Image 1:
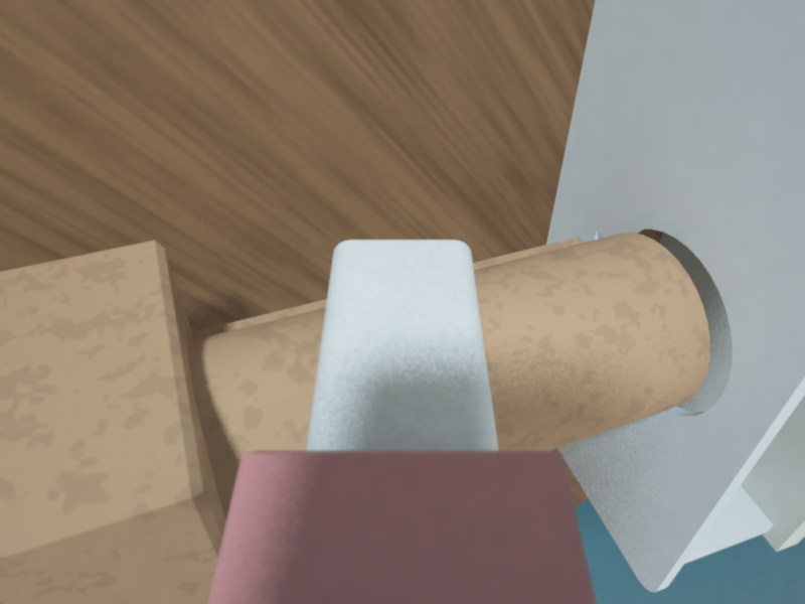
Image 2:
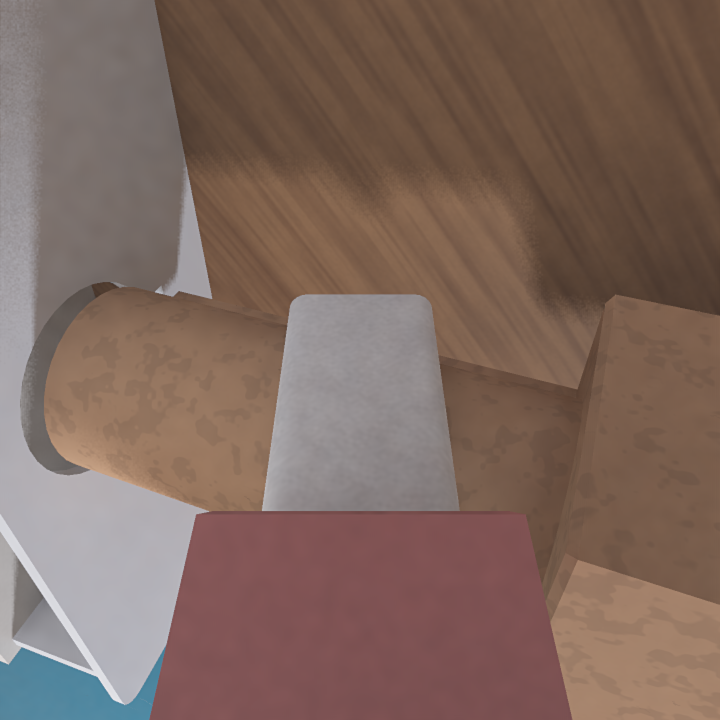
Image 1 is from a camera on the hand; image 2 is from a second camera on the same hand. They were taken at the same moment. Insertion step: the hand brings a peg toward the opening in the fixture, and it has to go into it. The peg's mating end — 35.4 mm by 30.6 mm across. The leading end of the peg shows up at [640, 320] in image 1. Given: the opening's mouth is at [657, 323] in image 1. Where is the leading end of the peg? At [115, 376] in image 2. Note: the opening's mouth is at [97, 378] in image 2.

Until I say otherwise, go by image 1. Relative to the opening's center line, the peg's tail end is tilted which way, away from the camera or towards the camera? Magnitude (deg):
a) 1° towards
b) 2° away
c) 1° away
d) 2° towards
d
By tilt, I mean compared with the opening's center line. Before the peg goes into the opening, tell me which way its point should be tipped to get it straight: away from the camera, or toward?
Toward
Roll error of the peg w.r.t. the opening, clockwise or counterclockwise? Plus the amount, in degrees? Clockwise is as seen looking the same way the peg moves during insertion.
1° counterclockwise
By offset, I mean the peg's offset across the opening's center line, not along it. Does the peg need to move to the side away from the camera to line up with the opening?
No
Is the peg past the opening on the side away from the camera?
Yes
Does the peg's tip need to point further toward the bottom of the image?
Yes
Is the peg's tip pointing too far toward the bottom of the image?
No
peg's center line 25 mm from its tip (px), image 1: [511, 358]
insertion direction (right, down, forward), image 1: [0.95, -0.22, 0.23]
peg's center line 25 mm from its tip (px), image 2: [248, 416]
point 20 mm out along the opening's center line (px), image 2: [204, 406]
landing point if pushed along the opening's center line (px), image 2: [103, 373]
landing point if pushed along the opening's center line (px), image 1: [652, 317]
